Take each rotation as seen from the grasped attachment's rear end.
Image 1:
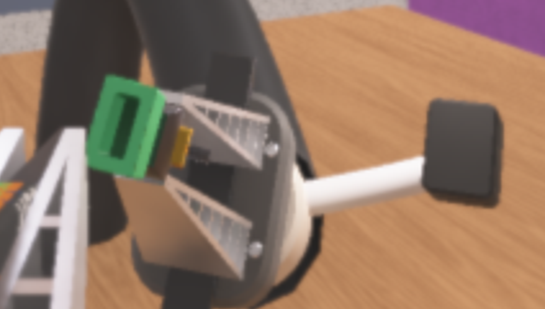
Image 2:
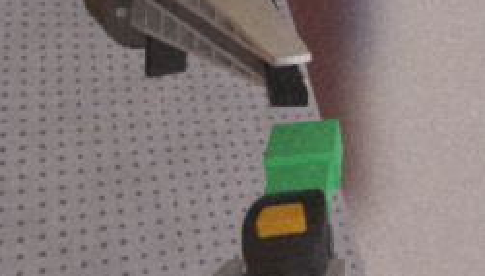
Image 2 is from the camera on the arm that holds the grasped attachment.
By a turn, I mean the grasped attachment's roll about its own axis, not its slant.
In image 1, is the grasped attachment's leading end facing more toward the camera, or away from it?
Toward
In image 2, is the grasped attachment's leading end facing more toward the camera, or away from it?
Away
